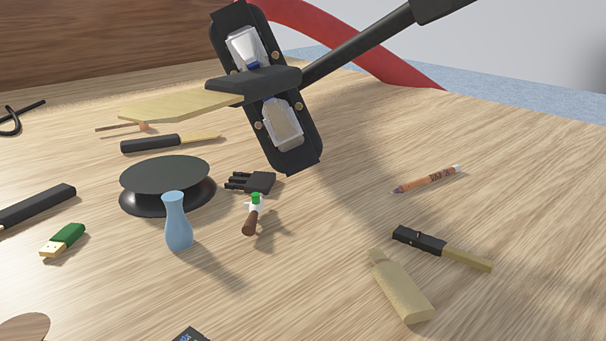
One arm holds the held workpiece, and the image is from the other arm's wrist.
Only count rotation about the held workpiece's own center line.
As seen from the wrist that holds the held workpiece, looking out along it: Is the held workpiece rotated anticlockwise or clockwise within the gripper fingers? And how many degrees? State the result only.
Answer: anticlockwise, 31°

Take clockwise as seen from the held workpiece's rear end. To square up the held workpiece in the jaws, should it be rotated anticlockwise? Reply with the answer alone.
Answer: no

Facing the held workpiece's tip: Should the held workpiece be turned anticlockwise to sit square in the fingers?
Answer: yes

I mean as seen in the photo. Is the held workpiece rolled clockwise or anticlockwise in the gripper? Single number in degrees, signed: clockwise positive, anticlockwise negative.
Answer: 31

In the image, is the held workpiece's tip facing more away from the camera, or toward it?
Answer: toward
